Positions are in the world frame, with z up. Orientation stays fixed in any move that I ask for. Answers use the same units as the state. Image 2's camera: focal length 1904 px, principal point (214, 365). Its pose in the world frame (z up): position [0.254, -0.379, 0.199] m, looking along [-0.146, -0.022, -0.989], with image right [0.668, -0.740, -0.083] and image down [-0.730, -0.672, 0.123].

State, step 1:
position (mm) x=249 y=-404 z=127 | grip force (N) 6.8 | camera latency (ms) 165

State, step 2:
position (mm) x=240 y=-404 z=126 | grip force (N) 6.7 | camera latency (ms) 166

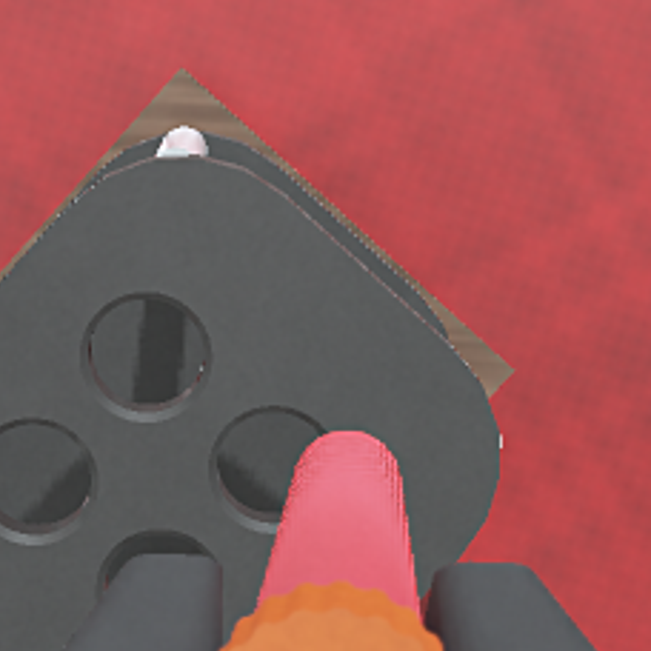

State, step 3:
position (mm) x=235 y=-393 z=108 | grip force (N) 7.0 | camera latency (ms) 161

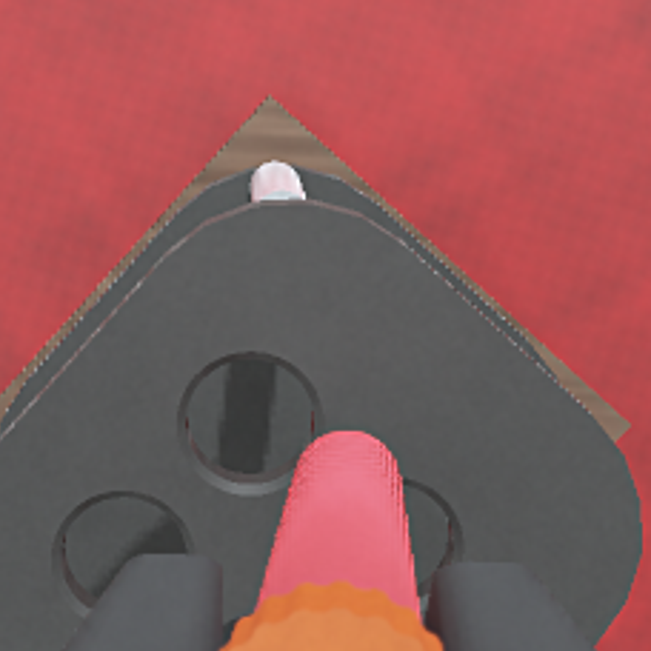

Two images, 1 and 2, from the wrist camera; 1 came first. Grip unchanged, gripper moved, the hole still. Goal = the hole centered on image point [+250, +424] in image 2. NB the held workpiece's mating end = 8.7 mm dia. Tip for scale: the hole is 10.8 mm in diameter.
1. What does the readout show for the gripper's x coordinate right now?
235 mm
